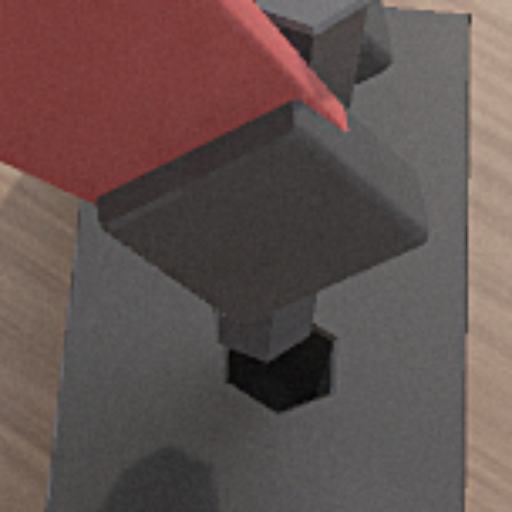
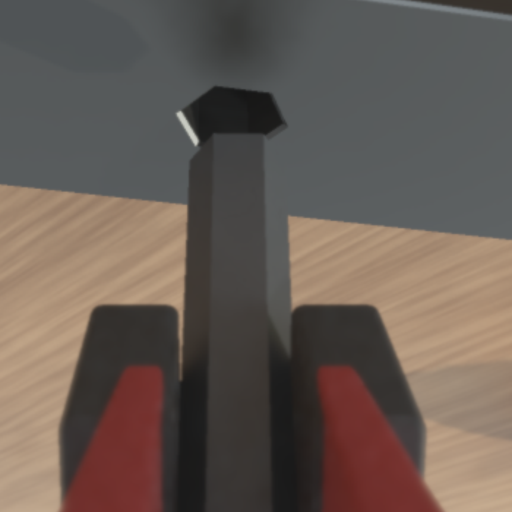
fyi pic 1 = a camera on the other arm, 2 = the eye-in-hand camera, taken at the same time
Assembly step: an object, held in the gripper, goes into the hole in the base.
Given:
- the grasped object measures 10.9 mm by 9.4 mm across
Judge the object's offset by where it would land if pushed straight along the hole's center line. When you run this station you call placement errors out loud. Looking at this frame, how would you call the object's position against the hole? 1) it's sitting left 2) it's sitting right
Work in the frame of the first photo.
1
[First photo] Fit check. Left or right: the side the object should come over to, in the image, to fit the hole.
Right
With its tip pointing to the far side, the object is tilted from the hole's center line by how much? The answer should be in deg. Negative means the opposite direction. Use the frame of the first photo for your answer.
+2
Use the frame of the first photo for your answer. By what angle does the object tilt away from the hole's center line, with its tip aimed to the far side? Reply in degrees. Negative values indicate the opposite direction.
+2
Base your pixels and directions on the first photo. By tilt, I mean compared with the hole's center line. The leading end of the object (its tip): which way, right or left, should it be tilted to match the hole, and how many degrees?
Left, 3°
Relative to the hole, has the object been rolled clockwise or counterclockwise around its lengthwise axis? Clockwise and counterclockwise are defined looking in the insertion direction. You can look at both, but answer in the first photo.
Counterclockwise
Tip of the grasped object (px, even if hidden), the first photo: (259, 318)
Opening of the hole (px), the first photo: (280, 359)
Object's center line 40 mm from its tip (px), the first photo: (291, 83)
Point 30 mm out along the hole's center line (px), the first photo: (325, 196)
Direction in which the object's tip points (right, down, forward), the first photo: [0.08, 0.45, 0.89]
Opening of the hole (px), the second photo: (232, 120)
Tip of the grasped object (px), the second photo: (237, 158)
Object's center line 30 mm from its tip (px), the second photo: (237, 404)
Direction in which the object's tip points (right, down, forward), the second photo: [0.02, -0.75, 0.67]
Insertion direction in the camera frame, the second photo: [0.01, -0.79, 0.62]
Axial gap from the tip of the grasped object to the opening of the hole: 8 mm
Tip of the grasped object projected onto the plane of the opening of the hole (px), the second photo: (236, 103)
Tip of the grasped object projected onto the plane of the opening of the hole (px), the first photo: (250, 357)
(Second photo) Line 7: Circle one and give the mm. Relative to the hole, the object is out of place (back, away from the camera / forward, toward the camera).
Forward, toward the camera, 3 mm
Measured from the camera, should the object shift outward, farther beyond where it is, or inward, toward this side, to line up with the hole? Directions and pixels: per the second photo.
Outward
